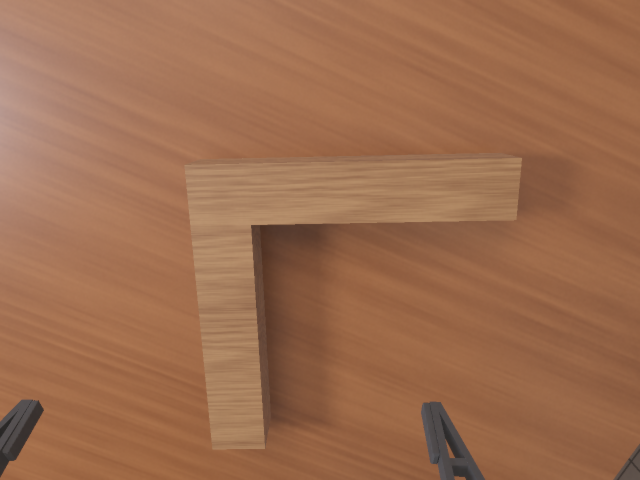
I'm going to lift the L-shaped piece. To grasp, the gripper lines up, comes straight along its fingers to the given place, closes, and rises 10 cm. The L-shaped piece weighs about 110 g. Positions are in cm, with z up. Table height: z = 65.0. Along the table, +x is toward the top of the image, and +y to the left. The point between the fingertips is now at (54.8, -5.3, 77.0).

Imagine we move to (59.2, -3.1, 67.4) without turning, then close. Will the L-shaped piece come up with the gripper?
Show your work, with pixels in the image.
Open fingertips: (107, 181) and (333, 181)
Their height above the table: 2.4 cm
Way in: a finger hits the L-shaped piece at (341, 187).
Answer: No.

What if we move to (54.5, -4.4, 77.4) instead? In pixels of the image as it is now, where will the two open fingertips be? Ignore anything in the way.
(1, 423) and (389, 425)
